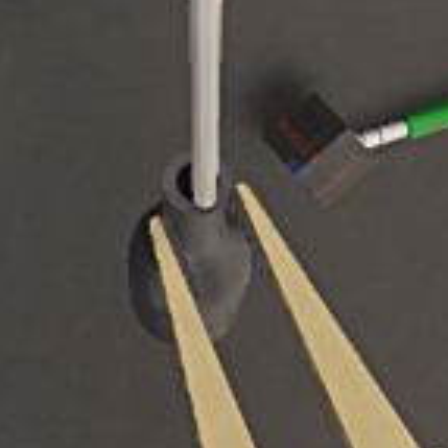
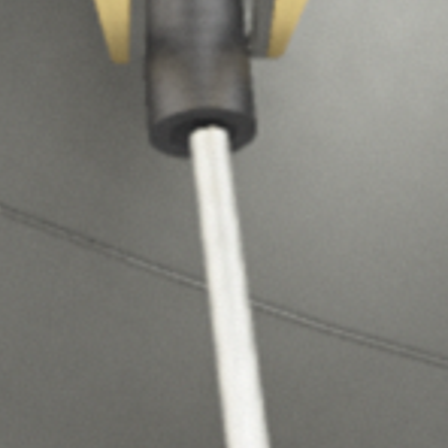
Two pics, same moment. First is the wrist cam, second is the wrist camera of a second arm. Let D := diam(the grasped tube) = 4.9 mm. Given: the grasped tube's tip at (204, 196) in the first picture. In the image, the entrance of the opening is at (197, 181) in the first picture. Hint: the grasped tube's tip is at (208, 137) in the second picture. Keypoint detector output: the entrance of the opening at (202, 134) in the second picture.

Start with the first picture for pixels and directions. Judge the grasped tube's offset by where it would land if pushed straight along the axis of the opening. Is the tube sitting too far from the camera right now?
No
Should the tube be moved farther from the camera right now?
Yes
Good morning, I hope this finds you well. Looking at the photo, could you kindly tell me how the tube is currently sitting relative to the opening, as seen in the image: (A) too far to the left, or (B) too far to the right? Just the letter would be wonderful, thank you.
B
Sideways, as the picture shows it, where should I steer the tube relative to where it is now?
Further left
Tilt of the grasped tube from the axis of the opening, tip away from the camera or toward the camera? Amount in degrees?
0°
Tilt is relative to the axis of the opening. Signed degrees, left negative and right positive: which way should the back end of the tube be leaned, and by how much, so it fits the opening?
+2°
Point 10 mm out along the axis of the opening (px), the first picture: (198, 167)
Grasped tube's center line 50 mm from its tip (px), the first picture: (205, 113)
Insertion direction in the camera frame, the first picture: [0.04, 0.44, 0.90]
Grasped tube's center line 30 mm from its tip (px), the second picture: (236, 356)
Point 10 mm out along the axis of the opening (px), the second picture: (208, 200)
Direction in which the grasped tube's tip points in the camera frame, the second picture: [-0.07, -0.87, 0.49]
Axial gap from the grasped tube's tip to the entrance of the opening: 3 mm
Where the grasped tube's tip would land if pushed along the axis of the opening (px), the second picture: (206, 118)
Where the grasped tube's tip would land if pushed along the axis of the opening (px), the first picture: (204, 200)
